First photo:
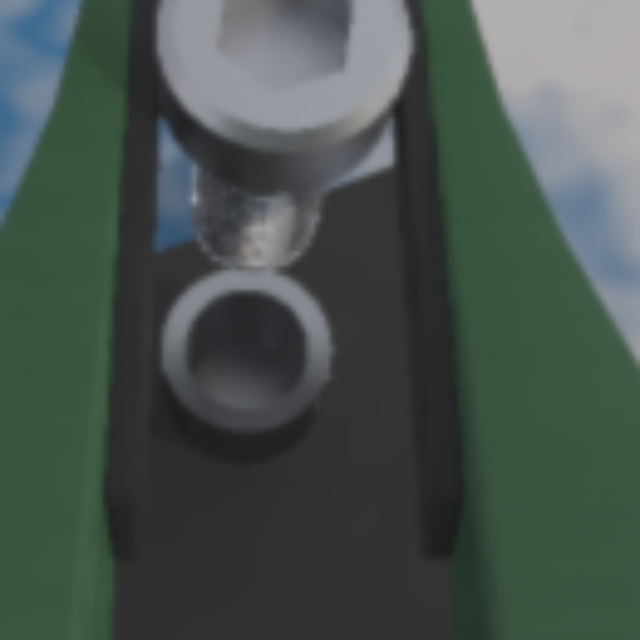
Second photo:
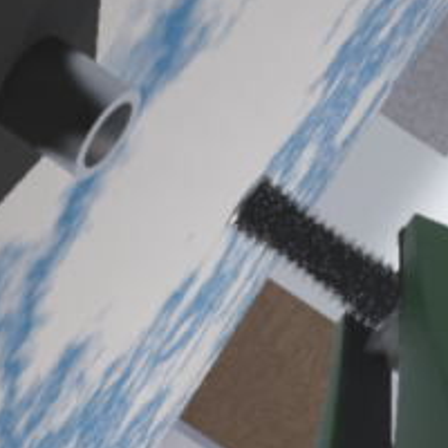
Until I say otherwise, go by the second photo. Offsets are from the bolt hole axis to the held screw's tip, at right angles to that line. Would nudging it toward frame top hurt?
Yes

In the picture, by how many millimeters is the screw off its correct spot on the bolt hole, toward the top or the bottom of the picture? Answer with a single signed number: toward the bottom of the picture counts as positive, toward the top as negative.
-3 mm

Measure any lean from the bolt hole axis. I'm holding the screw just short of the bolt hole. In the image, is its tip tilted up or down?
Up

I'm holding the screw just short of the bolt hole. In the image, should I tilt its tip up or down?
Down

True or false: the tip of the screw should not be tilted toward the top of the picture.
True

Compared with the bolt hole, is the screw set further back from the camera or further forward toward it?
Further back
